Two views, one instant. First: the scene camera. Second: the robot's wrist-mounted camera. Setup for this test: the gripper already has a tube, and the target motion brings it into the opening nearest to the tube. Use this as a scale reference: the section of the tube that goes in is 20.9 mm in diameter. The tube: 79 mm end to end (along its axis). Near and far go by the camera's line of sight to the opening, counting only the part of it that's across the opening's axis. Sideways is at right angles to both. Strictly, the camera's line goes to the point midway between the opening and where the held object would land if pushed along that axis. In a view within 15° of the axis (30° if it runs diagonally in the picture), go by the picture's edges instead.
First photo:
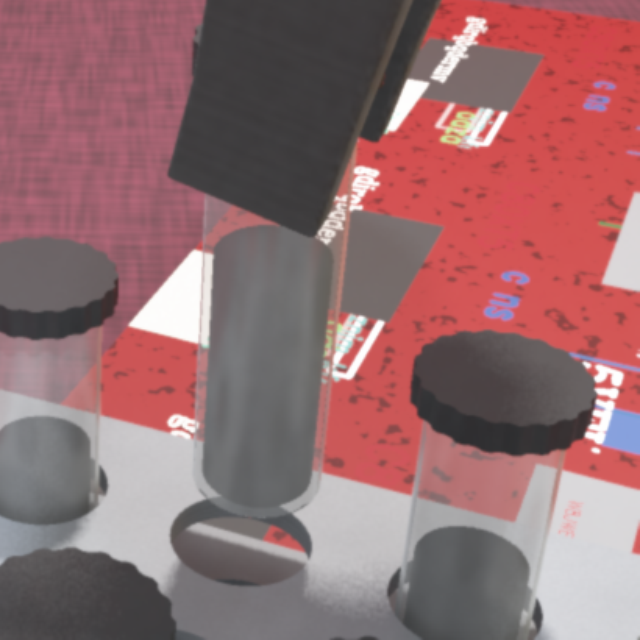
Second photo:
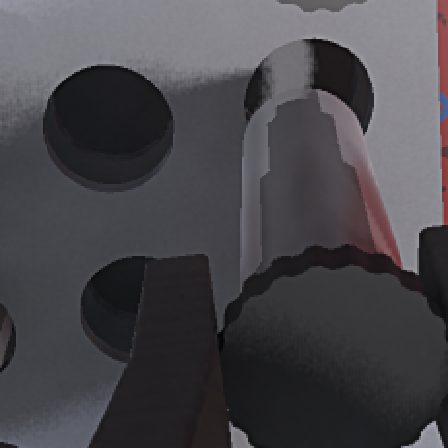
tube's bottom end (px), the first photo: (255, 478)
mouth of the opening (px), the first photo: (240, 539)
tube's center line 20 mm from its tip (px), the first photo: (263, 382)
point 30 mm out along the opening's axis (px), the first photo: (251, 394)
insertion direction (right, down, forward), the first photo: [0.02, 0.87, 0.48]
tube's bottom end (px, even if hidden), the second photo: (303, 145)
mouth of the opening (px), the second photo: (309, 104)
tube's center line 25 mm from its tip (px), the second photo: (310, 196)
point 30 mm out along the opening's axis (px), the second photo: (332, 152)
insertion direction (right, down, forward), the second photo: [-0.07, -0.45, 0.89]
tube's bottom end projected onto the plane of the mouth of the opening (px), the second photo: (293, 120)
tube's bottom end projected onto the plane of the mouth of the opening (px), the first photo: (249, 554)
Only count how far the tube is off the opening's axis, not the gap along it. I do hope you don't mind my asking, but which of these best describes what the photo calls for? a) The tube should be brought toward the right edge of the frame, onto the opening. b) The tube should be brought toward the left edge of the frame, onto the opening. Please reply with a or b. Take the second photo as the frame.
a
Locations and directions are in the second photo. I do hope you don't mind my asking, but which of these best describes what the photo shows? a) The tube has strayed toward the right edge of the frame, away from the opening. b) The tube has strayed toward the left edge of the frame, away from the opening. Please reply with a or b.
b
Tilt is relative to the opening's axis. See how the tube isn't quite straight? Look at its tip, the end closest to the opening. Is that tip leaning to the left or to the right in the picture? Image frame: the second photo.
Right
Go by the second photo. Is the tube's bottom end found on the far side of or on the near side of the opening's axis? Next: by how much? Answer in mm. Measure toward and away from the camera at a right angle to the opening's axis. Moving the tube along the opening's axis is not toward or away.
far side, 1.5 mm
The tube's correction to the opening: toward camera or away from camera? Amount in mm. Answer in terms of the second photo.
Toward camera, 1.5 mm.
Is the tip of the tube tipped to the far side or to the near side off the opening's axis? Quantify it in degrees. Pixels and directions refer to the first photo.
far side, 4°
